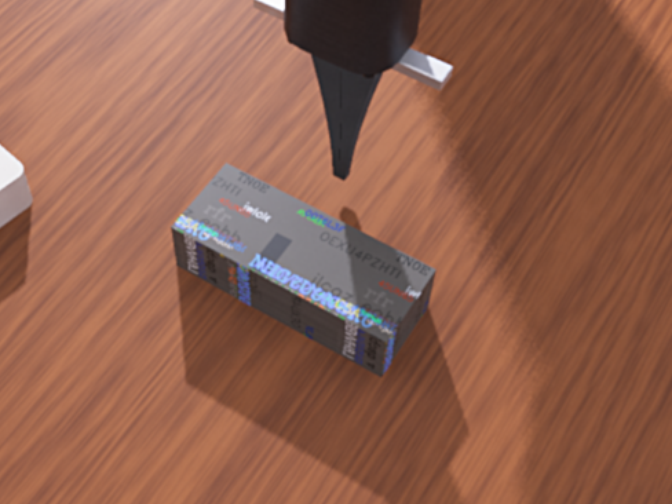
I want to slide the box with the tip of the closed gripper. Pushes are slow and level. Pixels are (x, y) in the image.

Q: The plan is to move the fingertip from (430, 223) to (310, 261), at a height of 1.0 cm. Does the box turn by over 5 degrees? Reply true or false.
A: false
